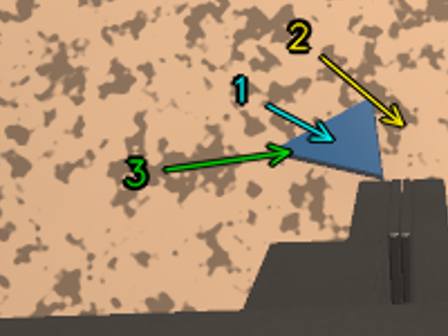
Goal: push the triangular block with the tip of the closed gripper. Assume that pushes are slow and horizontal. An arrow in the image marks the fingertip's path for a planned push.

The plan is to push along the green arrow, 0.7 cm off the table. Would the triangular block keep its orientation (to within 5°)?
Yes.
